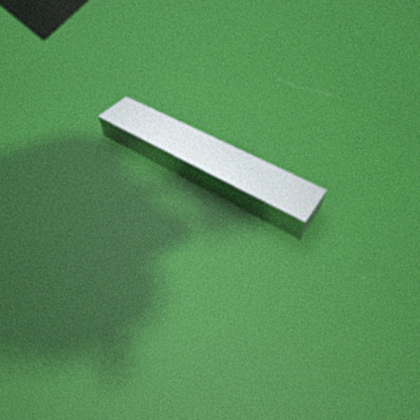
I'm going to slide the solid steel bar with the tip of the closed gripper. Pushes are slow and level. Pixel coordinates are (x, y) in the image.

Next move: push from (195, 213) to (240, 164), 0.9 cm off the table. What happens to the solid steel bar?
It slides, and turns counterclockwise by about 25° (seen from above).
